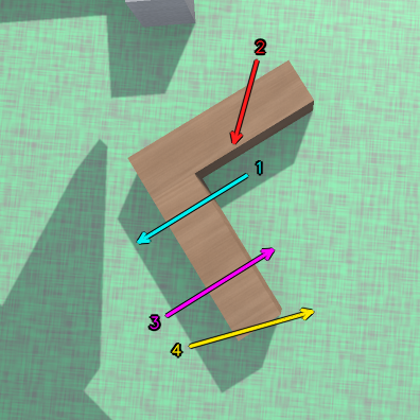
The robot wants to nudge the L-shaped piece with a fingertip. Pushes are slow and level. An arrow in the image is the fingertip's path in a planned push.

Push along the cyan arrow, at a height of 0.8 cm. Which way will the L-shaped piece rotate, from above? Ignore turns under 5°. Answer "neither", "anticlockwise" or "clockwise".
neither
